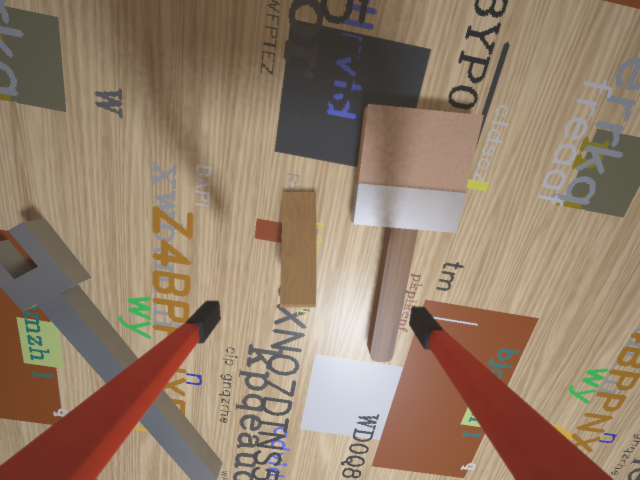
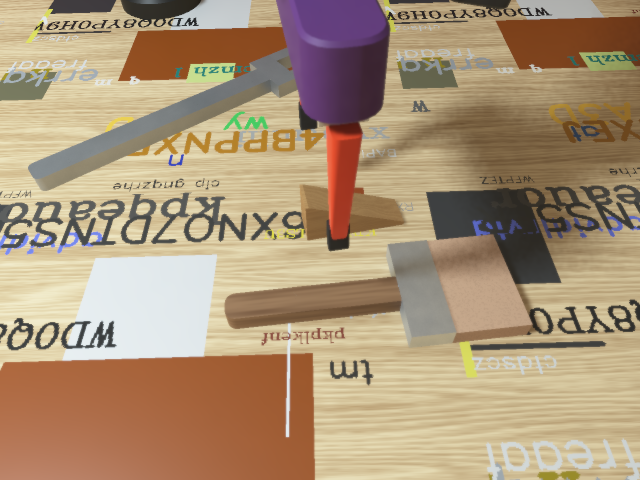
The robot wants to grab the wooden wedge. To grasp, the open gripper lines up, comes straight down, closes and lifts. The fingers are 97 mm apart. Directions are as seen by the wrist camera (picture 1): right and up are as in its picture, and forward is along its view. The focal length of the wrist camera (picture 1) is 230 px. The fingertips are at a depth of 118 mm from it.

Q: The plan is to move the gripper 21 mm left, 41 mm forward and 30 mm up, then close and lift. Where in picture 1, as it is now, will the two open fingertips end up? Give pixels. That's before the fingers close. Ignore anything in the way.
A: (216, 248) and (357, 252)

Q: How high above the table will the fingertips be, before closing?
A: 9 mm

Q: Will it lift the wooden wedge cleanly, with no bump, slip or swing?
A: Yes.

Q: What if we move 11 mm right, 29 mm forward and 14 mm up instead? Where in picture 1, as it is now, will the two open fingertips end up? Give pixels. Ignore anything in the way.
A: (256, 274) and (408, 279)

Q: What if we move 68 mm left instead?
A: (86, 310) and (276, 315)

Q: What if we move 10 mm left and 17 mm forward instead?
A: (214, 301) and (380, 306)

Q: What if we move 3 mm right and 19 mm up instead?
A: (226, 272) and (415, 278)

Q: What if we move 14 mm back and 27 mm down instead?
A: (206, 380) and (421, 385)

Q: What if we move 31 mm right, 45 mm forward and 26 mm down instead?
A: (291, 328) and (427, 331)

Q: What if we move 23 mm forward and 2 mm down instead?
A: (236, 301) and (395, 306)
